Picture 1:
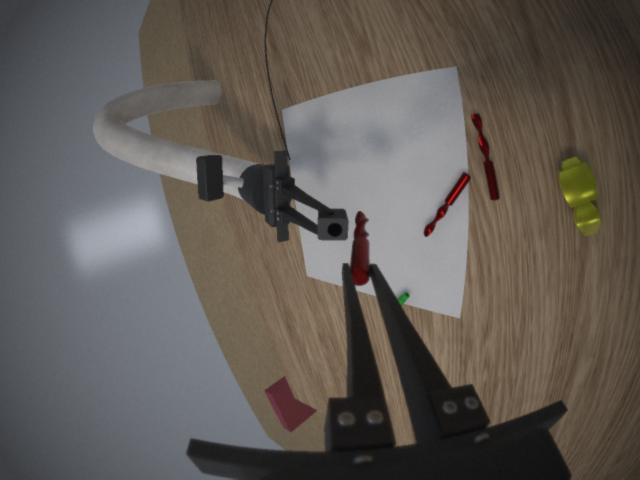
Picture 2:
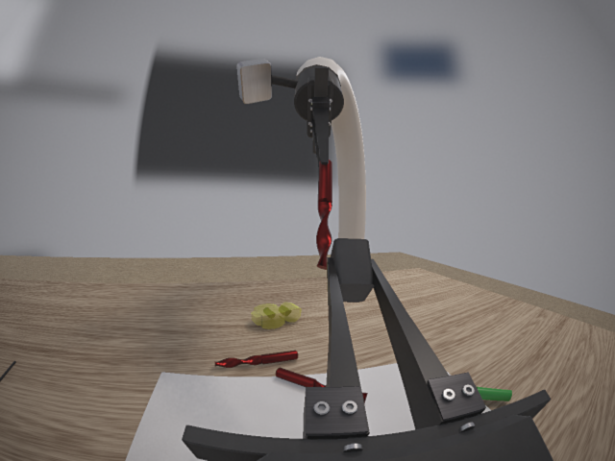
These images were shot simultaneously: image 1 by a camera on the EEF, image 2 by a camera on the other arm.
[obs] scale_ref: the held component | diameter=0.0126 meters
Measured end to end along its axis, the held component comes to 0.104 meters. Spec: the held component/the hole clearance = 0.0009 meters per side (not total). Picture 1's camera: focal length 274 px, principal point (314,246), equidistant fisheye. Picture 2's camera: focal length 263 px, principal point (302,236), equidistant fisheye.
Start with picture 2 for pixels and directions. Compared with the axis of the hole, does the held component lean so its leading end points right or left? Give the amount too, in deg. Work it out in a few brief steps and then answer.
Leading end at (323,267)
50 mm back along its center line: (324,210)
If it were straight, that would be at (322,215)
The difference has a component of 3.2 px right
At about 1.19 px/mm, that's 3.2 / 1.19 = 2.7 mm
Its rear end leans asin(2.7 / 50) = 3° that way, so its leading end points left
=> Left, 3°
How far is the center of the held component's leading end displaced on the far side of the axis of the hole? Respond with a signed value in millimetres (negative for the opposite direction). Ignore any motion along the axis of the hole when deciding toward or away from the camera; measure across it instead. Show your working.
Picture 2: leading end at (323,267), hole at (348,252)
Picture 1: leading end at (362,216), hole at (334,229)
Let g be the gap along the axis, d the offset away from picture 2's camera, and s the offset to the right in picture 2
s ≈ -18.2 mm
In picture 2 it looks -10.1 mm out along the axis: 0.86 g - 0.52 d - 0.03 s = -10.1
In picture 1 it looks 26.6 mm across the axis (right is positive): 0.95 d - 0.3 s = 26.6
Solving: g = 1.1 mm, d = 22.3 mm
=> 22.3
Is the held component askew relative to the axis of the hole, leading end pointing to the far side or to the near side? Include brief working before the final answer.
Leading end at (323,267)
50 mm back along its center line: (324,210)
If it were straight, that would be at (322,215)
The difference has a component of 5.4 px to the near side
At about 0.76 px/mm, that's 5.4 / 0.76 = 7.1 mm
Its rear end leans asin(7.1 / 50) = 8° that way, so its leading end points to the far side
=> Far side
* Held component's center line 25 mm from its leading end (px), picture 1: (361,226)
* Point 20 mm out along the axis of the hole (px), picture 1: (335,238)
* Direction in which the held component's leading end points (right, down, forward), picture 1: [0.17, -0.45, 0.88]
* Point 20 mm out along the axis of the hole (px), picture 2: (346,228)
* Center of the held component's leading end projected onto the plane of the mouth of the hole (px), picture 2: (323,268)
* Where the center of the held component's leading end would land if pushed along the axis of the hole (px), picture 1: (362,216)
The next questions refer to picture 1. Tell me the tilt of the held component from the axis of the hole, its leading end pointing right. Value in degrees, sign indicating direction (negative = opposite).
9
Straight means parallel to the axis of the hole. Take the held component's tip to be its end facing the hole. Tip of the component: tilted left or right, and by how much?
Right by 9°
